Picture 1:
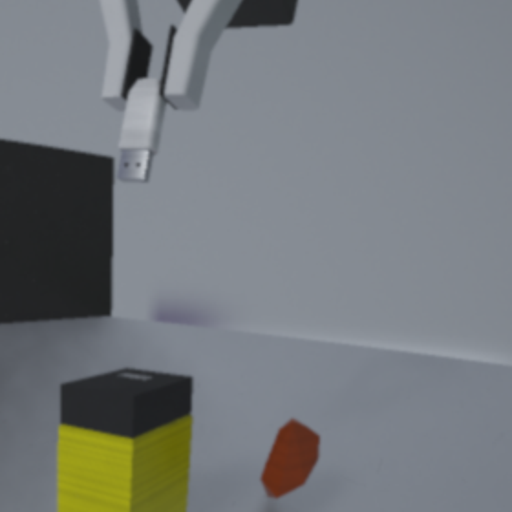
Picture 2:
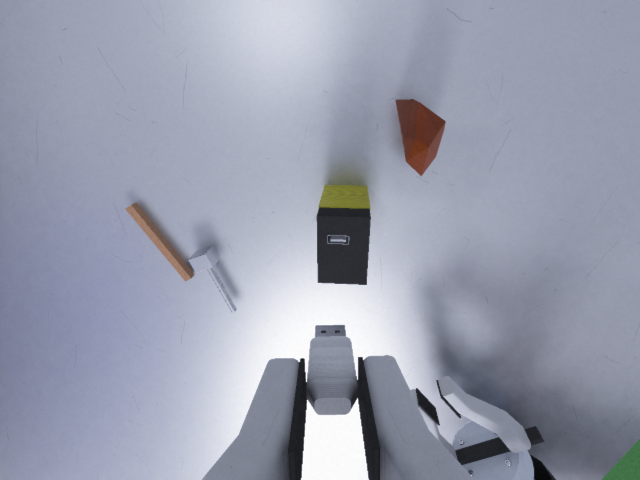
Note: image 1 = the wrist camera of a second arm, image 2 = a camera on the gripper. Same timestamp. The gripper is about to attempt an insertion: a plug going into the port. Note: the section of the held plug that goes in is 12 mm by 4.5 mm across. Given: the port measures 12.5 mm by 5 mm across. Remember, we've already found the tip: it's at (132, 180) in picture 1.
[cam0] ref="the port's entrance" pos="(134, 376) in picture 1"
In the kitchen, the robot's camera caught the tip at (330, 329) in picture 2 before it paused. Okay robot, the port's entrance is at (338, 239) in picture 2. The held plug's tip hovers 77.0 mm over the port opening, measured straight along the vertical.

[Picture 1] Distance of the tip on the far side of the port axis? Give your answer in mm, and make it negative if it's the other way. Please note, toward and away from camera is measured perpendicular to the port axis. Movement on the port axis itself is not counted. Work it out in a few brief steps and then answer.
Picture 1: tip at (132, 180), port at (134, 376)
Picture 2: tip at (330, 329), port at (338, 239)
Let g be the gap along the axis, d the offset away from picture 1's camera, and s the offset to the right in picture 1
s ≈ -2.3 mm
In picture 1 it looks 75.0 mm out along the axis: 0.98 g + 0.18 d = 75.0
In picture 2 it looks 36.2 mm out along the axis: 0.42 g - 0.74 d - 0.53 s = 36.2
Solving: g = 77.2 mm, d = -3.5 mm
So: -3.5

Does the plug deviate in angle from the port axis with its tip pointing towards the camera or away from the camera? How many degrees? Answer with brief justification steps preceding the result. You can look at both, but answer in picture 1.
If it were straight, the plug would be seen about 97° from end-on
It's seen about 105° from end-on
Its back end leans 105 - 97 = 8° away from the camera, so its tip points towards the camera
So: towards, 8 degrees
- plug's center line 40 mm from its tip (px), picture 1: (149, 87)
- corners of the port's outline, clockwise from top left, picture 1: (118, 375), (124, 373), (151, 377), (144, 379)
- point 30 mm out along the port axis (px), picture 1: (136, 301)
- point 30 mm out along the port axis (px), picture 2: (335, 263)
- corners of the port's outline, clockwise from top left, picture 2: (328, 235), (348, 236), (348, 243), (327, 243)
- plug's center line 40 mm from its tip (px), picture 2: (332, 400)
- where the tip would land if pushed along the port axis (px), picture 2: (338, 246)
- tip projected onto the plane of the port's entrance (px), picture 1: (128, 377)
